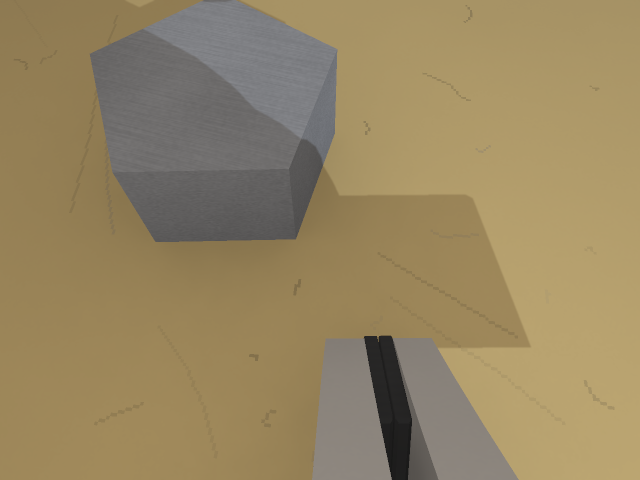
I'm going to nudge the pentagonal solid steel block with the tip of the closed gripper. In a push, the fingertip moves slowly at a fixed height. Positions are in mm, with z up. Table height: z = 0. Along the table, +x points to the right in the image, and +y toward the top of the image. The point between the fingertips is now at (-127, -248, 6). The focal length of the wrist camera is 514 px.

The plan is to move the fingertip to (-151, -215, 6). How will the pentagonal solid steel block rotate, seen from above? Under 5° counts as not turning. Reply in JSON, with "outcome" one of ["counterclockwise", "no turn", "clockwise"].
{"outcome": "no turn"}

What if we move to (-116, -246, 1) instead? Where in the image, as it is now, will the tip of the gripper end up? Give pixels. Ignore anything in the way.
(427, 356)

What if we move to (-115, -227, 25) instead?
(452, 206)

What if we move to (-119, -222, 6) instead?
(406, 234)
